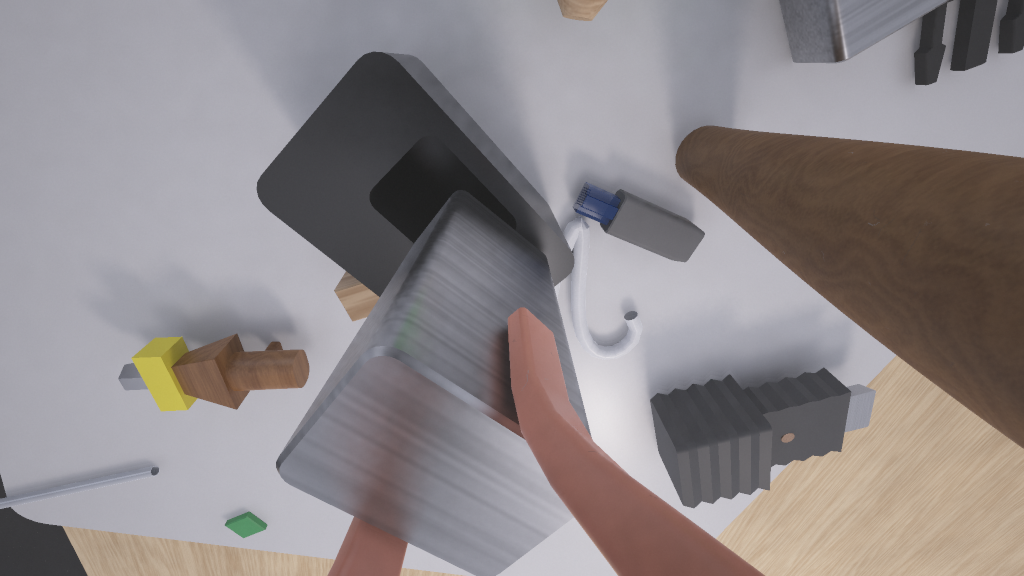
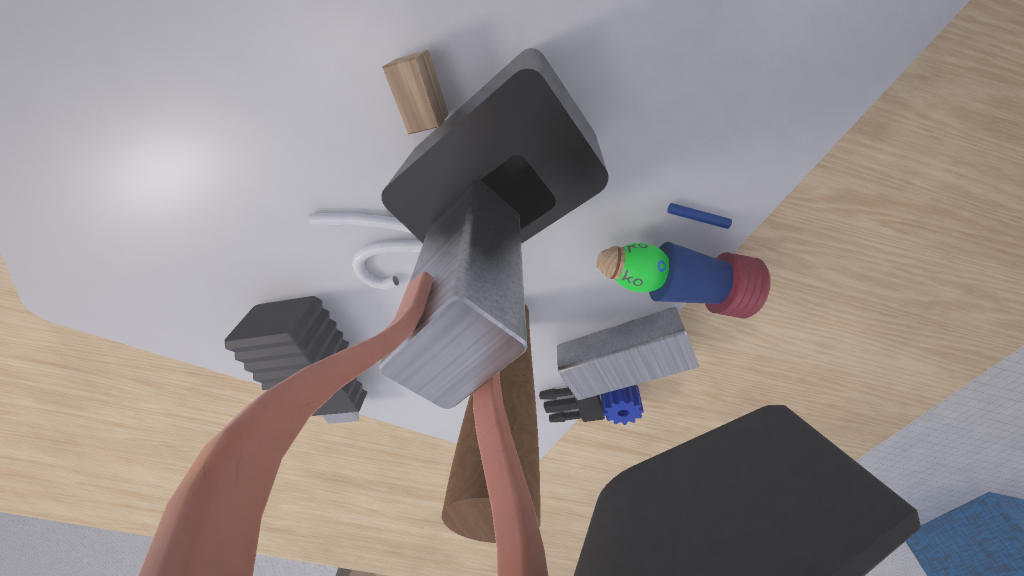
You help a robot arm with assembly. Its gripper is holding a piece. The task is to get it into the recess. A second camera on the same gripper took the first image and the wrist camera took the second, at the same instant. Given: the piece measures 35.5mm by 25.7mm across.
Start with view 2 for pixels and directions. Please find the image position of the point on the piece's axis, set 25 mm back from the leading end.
(468, 253)
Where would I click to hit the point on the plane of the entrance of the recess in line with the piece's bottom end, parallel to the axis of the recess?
(473, 222)
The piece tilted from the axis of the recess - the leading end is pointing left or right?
left
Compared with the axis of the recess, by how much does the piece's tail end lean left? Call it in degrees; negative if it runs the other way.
-3
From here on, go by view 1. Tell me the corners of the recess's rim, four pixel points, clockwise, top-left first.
(429, 128), (522, 225), (457, 282), (362, 198)
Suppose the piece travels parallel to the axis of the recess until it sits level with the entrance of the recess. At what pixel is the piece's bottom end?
(480, 251)
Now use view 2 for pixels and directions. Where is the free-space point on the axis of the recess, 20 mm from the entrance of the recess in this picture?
(500, 227)
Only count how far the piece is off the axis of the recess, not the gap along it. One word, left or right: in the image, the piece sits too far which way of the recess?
left
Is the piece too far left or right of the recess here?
left
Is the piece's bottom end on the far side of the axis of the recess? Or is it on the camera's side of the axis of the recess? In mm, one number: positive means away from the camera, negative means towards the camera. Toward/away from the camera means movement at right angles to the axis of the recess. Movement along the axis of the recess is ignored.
+12
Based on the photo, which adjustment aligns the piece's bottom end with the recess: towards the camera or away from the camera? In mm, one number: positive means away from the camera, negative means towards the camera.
-12
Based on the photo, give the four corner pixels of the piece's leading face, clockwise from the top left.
(477, 178), (520, 216), (469, 266), (426, 233)
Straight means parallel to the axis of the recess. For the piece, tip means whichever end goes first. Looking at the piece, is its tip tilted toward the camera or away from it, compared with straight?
away
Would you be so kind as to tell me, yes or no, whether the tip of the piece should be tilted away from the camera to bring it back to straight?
No
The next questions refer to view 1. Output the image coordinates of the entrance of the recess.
(445, 212)
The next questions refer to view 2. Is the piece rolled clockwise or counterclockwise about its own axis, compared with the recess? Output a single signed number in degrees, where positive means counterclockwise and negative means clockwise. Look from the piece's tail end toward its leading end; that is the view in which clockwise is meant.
+8
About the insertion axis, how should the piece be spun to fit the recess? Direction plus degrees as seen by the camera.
CW 8°
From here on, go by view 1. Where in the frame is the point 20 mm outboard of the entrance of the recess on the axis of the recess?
(439, 237)
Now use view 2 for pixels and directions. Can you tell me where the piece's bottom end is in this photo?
(473, 225)
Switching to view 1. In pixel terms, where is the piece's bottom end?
(480, 254)
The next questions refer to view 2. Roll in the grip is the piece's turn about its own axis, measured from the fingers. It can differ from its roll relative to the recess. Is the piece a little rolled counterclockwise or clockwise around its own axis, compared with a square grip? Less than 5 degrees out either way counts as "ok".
counterclockwise
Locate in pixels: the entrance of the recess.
(504, 203)
